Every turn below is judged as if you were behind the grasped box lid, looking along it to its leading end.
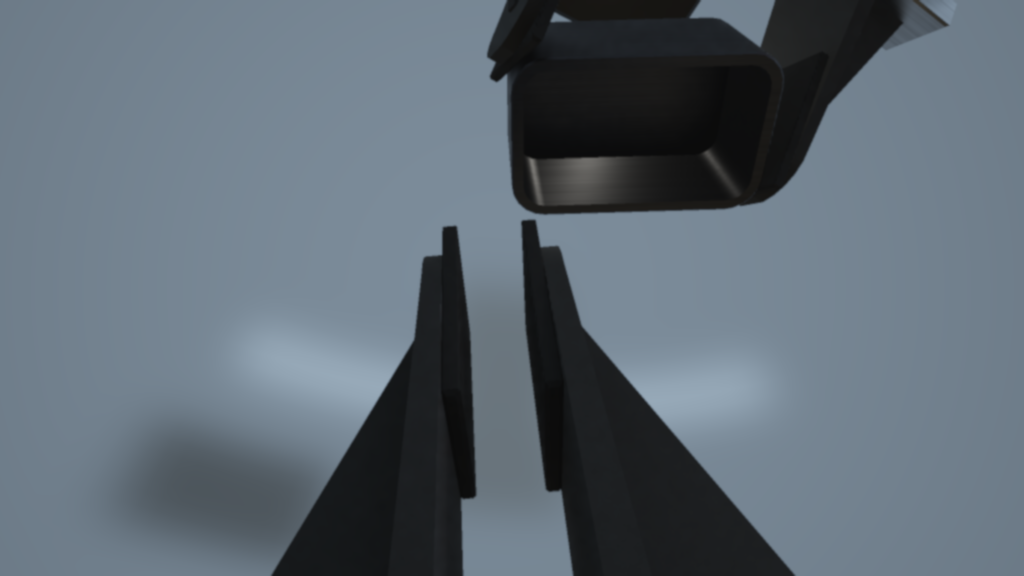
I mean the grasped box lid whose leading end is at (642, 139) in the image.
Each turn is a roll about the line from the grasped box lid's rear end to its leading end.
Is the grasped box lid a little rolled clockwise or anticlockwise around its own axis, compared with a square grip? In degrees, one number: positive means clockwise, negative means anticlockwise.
+32
